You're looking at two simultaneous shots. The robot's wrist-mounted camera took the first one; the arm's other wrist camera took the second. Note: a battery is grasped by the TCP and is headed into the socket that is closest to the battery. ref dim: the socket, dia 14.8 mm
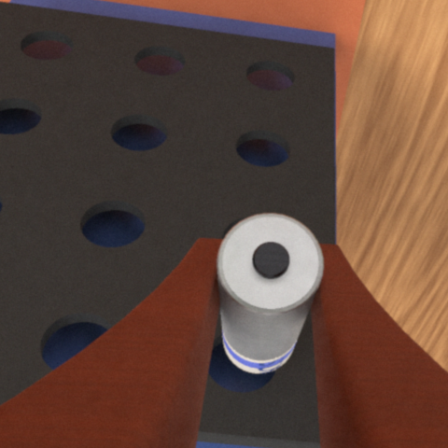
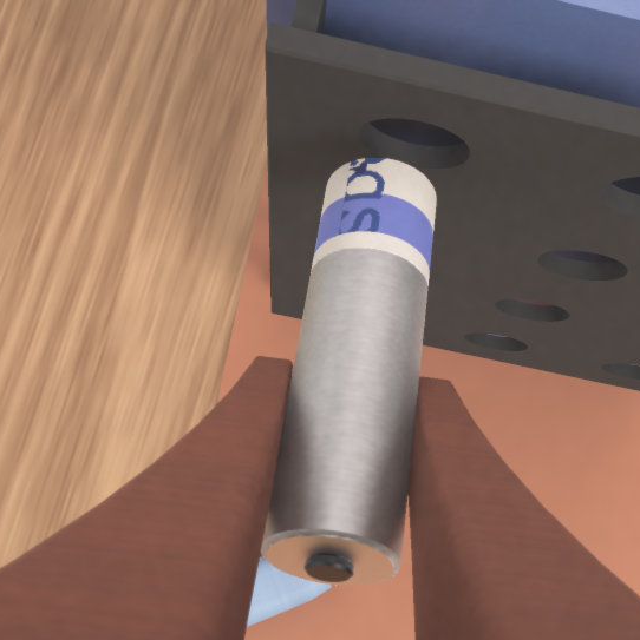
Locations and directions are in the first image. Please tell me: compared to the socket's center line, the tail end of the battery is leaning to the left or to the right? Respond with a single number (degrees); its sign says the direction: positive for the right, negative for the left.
-1
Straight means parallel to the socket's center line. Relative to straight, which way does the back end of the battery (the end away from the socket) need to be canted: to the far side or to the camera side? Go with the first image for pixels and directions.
Far side
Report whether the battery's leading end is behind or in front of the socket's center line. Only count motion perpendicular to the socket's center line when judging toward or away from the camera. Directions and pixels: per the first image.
behind
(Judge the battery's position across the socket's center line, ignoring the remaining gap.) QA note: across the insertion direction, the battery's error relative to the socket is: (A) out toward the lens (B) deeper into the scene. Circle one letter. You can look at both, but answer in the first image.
B
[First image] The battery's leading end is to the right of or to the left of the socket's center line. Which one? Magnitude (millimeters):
2.7 mm right
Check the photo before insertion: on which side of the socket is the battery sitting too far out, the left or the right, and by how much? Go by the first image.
The right, 2.7 mm
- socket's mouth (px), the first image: [241, 359]
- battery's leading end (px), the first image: [259, 337]
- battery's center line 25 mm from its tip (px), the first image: [263, 307]
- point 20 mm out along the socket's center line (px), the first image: [250, 302]
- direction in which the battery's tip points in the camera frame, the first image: [-0.08, 0.35, 0.93]
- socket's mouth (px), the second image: [414, 144]
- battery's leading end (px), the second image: [381, 194]
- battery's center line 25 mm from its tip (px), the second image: [358, 356]
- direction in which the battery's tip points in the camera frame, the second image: [0.10, -0.82, 0.56]
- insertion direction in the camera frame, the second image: [0.19, -0.96, 0.21]
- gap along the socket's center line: 7.3 mm
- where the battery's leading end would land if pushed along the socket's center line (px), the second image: [392, 143]
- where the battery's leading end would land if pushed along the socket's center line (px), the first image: [255, 357]
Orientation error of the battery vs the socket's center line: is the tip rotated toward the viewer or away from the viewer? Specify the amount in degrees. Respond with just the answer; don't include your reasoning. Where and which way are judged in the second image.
22° away
